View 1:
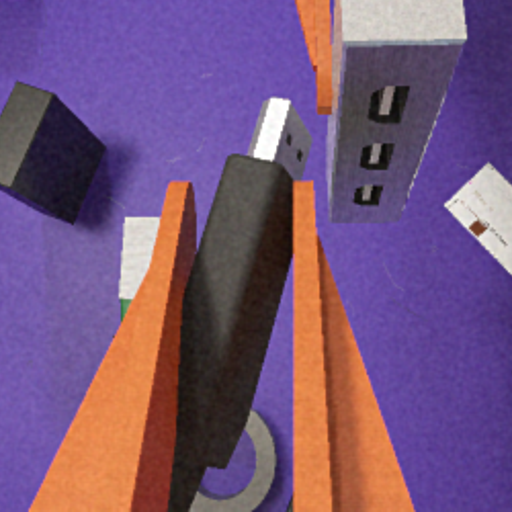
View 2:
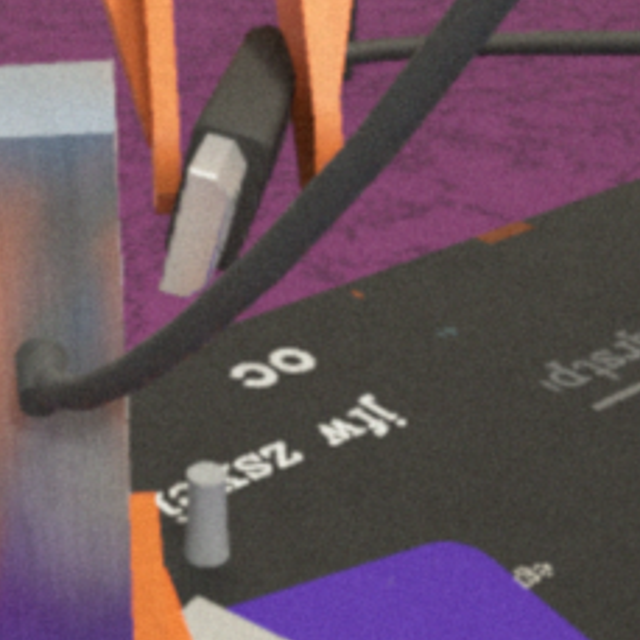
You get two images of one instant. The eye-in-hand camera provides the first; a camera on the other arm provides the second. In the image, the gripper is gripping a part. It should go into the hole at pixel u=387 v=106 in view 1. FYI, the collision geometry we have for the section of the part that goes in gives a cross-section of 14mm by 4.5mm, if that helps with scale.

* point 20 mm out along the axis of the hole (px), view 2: (55, 177)
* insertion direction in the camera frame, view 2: [-0.06, 0.51, -0.86]
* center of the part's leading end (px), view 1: (287, 116)
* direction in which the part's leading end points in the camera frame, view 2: [-0.33, 0.49, -0.81]
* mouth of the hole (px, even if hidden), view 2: (48, 266)
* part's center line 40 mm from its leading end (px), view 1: (200, 413)
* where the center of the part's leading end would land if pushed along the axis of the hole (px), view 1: (287, 103)
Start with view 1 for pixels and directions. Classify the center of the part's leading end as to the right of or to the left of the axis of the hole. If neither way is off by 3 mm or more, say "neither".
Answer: left
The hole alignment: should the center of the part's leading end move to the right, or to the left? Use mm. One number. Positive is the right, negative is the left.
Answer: 14
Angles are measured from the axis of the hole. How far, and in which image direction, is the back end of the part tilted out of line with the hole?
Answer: 16° to the left
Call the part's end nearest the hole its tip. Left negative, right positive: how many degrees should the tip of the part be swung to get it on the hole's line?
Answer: -16°
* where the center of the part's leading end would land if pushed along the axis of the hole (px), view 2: (196, 248)
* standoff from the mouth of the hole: 2 mm
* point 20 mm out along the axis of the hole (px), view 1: (396, 247)
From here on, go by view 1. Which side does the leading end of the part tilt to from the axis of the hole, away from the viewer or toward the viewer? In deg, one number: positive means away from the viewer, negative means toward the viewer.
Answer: -1
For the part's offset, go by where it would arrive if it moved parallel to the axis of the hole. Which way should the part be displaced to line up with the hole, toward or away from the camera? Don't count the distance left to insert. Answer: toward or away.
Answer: away
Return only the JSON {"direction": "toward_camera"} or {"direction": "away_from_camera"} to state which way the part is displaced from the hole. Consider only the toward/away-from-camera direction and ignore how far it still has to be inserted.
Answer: {"direction": "toward_camera"}
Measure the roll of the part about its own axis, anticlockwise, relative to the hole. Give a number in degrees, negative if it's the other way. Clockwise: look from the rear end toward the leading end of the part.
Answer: 13
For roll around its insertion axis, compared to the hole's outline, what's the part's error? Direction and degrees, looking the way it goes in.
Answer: Counterclockwise 13°
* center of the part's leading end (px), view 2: (195, 238)
